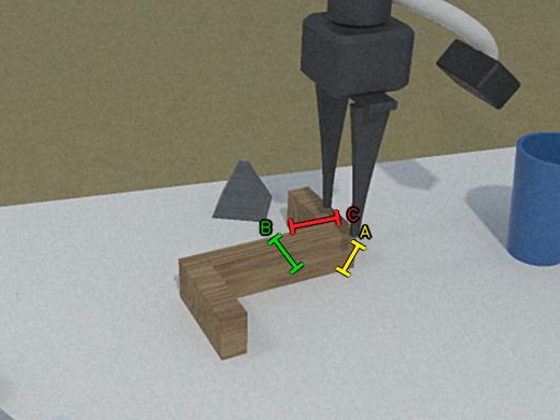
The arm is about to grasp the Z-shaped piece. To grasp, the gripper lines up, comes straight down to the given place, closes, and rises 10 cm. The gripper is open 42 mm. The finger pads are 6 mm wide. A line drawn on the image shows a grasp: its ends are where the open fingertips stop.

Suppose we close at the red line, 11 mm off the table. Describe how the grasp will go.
It's held firmly, and lifts cleanly.
